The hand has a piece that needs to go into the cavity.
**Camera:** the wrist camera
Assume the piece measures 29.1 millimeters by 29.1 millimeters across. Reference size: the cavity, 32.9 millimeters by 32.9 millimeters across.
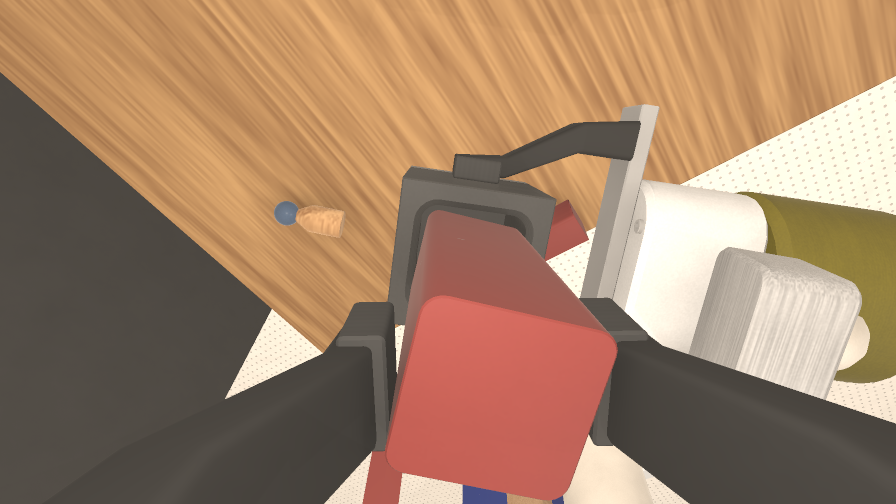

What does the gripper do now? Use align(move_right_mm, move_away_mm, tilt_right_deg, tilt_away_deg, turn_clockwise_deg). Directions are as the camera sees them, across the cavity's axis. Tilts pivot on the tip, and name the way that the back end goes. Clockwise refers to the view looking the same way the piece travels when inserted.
align(0.9, 0.4, 0, 0, -6)
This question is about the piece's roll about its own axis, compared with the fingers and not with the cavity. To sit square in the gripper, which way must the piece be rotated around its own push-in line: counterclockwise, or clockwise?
It must be rotated counterclockwise, by 15 degrees.
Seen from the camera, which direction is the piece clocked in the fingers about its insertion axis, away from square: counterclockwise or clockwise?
clockwise
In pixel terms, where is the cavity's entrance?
(468, 263)
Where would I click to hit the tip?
(465, 264)
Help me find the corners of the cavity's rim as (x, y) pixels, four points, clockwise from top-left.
(422, 203), (530, 218), (510, 319), (409, 306)
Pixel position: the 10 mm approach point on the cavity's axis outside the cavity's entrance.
(470, 272)
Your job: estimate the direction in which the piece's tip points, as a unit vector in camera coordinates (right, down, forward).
[-0.02, -0.24, 0.97]
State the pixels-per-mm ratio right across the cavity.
3.2
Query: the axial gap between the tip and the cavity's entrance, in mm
2.0 mm
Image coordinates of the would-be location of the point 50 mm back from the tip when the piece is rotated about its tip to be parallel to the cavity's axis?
(480, 330)
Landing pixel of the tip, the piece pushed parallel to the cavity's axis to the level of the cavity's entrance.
(465, 262)
